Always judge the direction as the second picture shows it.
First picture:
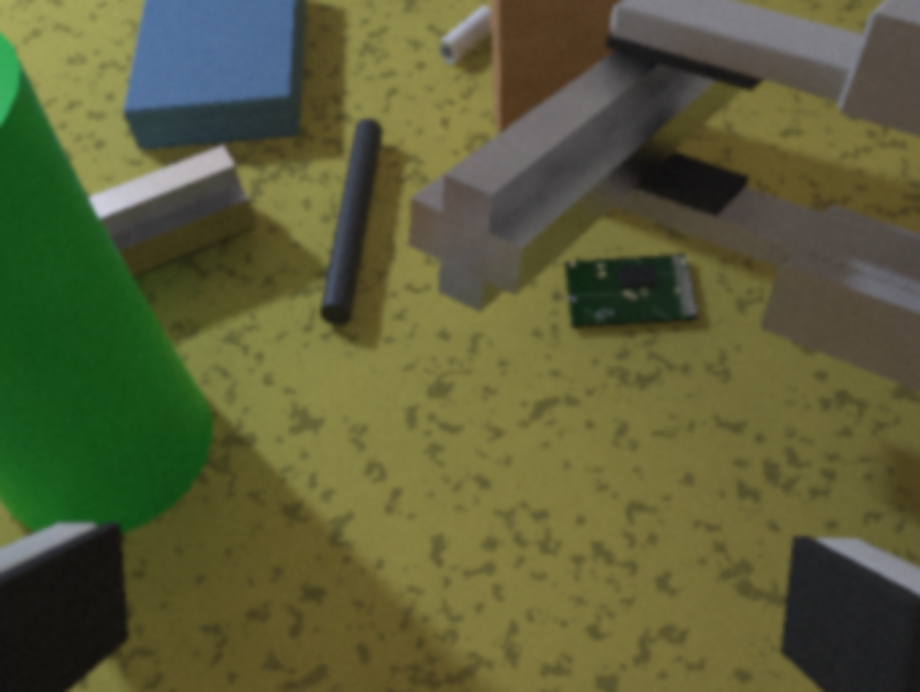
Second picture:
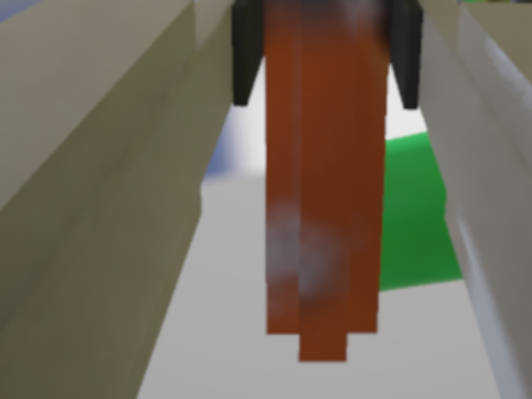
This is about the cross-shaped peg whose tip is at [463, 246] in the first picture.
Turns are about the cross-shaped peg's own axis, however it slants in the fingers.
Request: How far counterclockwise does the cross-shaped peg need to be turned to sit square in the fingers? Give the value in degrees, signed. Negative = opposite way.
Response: -2
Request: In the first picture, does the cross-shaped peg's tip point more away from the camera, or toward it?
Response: toward
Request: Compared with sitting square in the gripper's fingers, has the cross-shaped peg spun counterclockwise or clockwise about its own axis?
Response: counterclockwise
